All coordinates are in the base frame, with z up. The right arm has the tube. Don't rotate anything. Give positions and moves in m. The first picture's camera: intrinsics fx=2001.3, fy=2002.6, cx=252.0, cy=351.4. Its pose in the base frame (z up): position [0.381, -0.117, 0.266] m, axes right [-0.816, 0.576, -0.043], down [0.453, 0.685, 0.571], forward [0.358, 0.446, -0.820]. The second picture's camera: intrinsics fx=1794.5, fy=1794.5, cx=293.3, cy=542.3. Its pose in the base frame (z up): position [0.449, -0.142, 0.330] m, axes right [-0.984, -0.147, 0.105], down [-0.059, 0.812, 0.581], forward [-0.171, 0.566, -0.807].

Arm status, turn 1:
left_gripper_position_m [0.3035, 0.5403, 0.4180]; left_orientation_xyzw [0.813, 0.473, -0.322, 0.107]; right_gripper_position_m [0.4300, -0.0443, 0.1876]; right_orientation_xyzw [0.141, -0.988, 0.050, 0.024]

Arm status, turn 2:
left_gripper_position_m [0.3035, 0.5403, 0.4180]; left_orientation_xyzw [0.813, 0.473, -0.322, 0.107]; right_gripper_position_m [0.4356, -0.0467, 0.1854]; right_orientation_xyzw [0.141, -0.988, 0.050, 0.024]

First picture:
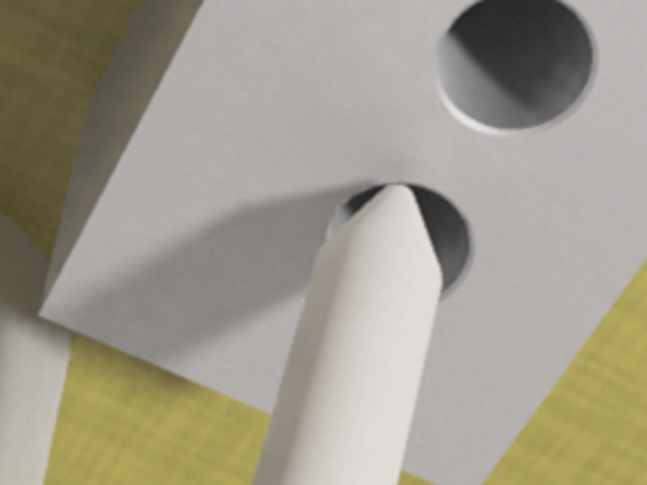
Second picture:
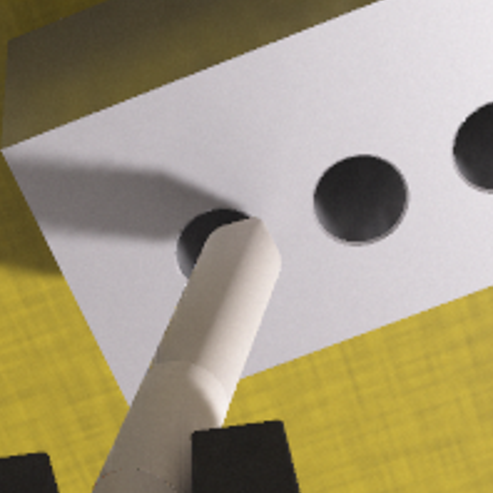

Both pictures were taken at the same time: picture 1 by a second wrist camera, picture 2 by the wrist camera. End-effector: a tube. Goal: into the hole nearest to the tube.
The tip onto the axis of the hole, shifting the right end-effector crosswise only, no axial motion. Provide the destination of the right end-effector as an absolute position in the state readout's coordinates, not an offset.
[0.4388, -0.0418, 0.1854]
